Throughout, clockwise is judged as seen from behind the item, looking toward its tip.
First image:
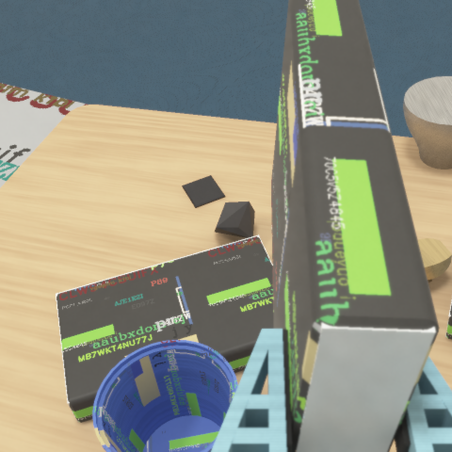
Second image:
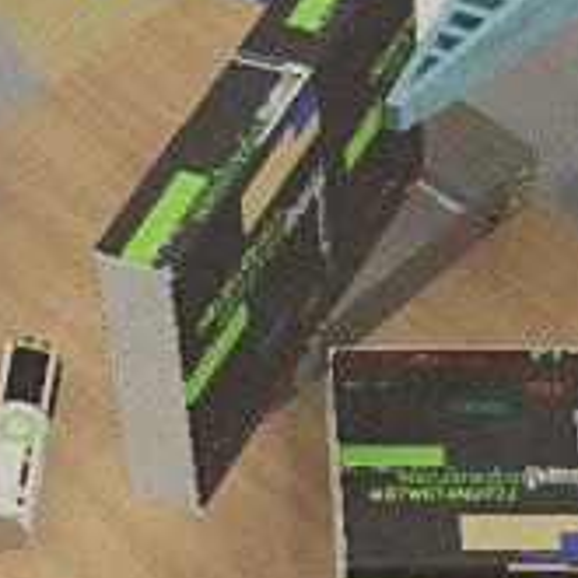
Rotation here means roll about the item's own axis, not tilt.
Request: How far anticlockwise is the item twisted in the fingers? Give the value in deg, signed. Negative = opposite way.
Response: -4
